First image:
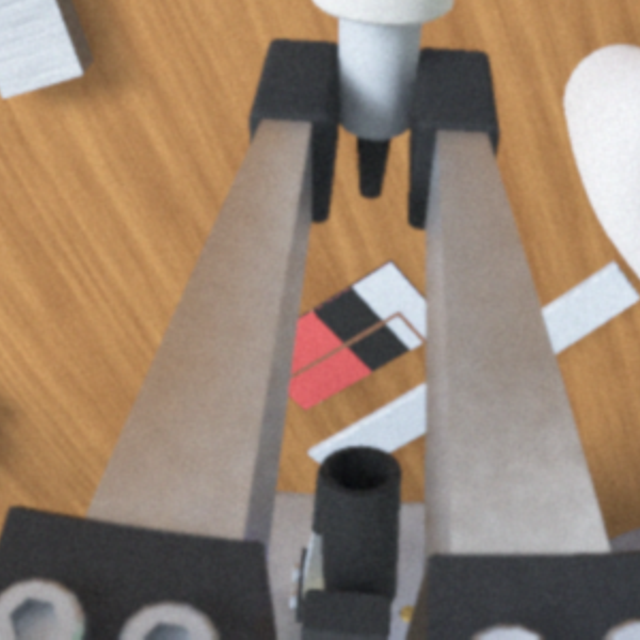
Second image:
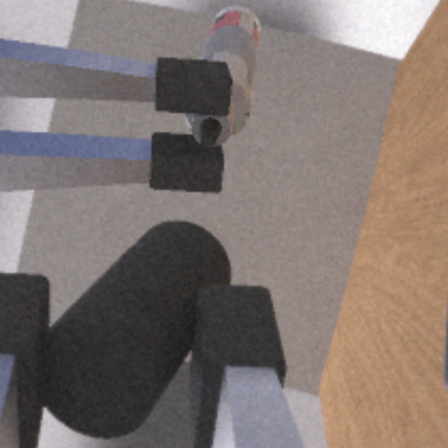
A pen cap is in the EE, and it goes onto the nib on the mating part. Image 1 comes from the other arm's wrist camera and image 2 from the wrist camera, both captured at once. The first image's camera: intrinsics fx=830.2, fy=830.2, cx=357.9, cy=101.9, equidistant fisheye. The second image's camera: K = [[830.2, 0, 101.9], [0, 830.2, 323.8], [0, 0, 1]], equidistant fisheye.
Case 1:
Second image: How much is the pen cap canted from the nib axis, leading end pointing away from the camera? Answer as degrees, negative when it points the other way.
+2
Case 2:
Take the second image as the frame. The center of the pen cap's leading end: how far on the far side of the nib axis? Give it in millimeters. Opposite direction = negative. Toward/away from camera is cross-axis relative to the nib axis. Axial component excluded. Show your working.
The second image: leading end at (182, 268), nib at (207, 143)
The first image: leading end at (360, 470), nib at (370, 192)
Let g be the gap along the axis, d the offset away from the second image's camera, and s the offset to the right in the second image
s ≈ 1.1 mm
In the second image it looks 18.2 mm out along the axis: 0.33 g + 0.95 d - 0.01 s = 18.2
In the first image it looks 49.6 mm out along the axis: 0.83 g + 0.08 d - 0.55 s = 49.6
Solving: g = 60.7 mm, d = -1.9 mm
=> -1.9
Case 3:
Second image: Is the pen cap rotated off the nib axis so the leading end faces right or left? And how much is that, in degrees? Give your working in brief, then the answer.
Leading end at (182, 268)
30 mm back along its center line: (102, 367)
If it were straight, that would be at (151, 389)
The difference has a component of 53.4 px left
At about 8.87 px/mm, that's 53.4 / 8.87 = 6.0 mm
Its back end leans asin(6.0 / 30) = 12° that way, so its leading end points right
=> 12° right
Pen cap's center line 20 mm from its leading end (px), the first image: (360, 545)
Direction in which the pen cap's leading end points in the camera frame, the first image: [0.00, -0.96, -0.28]
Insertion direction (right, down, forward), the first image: [0.04, -0.89, -0.46]
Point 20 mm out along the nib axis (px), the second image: (198, 176)
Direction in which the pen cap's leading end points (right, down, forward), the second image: [0.38, -0.43, 0.82]
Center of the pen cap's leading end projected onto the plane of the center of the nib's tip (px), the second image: (214, 137)
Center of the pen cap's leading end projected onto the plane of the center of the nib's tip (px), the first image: (381, 187)
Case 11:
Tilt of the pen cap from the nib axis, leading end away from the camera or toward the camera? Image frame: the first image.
Away
